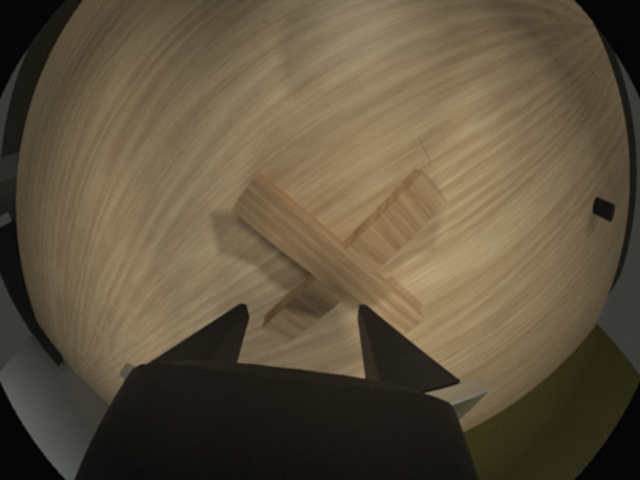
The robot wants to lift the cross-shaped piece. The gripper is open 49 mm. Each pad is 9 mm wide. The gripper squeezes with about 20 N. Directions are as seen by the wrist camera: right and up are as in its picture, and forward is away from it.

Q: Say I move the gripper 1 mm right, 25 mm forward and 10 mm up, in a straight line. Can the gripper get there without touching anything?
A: No

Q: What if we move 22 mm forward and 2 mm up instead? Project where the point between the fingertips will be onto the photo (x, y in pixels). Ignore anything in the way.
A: (305, 295)

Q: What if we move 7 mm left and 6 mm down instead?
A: (286, 323)

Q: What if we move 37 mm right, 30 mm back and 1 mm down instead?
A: (409, 340)

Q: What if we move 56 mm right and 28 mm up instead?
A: (426, 246)
